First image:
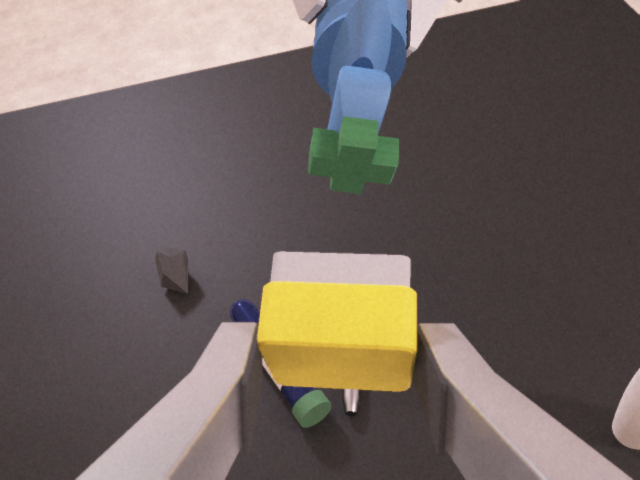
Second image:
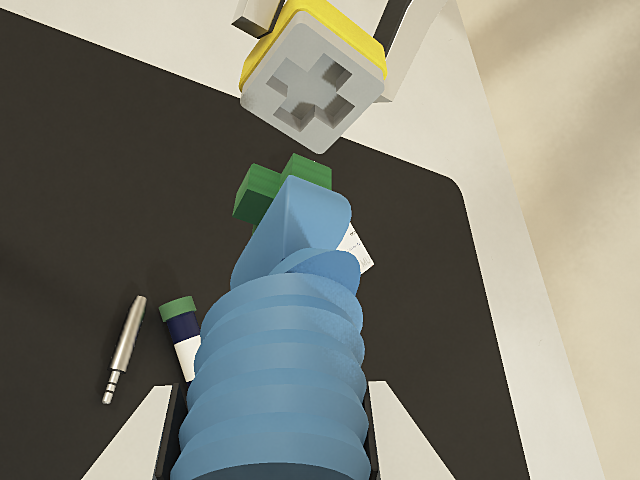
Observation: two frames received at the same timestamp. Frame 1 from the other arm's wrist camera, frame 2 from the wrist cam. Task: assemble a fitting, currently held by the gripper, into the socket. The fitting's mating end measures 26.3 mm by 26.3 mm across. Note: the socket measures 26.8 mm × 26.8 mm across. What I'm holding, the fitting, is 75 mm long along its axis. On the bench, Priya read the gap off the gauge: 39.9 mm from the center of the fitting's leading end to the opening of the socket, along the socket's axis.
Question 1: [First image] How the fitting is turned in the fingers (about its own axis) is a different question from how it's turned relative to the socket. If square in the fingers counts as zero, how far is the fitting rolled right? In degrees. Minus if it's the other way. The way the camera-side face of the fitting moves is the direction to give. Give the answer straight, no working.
-25.6
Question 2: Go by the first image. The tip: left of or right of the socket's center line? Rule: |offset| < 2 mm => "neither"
neither
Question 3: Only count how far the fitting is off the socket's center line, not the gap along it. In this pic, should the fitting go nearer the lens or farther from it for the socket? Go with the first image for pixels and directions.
Nearer
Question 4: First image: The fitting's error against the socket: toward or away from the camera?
Away
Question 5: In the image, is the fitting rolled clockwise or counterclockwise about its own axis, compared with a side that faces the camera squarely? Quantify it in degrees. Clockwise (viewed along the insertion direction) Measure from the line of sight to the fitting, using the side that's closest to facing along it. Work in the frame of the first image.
counterclockwise, 7.2°
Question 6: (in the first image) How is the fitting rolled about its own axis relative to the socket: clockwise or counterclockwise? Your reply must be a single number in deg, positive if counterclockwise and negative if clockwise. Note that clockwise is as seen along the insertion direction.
10.9
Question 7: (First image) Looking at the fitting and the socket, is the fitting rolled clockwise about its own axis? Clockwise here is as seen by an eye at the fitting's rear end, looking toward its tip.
no
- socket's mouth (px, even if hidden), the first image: (343, 281)
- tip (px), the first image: (352, 171)
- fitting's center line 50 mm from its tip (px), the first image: (359, 47)
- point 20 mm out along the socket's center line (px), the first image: (347, 216)
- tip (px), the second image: (290, 193)
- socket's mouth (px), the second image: (311, 95)
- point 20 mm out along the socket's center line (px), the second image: (309, 132)
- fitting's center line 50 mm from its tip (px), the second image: (277, 363)
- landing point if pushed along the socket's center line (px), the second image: (297, 110)
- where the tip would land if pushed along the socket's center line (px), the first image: (345, 292)
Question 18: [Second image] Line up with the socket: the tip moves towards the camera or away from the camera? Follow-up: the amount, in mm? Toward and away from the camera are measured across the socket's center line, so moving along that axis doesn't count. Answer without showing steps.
towards, 5.9 mm
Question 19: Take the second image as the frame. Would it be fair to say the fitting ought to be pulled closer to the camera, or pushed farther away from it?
pulled
